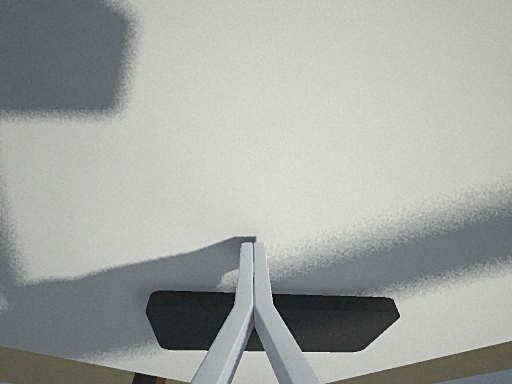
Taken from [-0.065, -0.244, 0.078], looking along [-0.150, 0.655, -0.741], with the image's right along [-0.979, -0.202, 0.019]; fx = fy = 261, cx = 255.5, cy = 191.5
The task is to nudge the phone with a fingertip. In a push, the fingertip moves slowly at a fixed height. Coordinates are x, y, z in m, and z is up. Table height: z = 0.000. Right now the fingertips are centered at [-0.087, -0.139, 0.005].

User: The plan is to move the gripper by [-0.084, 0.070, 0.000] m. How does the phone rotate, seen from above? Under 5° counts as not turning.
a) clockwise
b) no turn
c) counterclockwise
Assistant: a

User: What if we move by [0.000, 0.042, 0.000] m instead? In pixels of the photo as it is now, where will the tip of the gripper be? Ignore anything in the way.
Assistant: [239, 296]
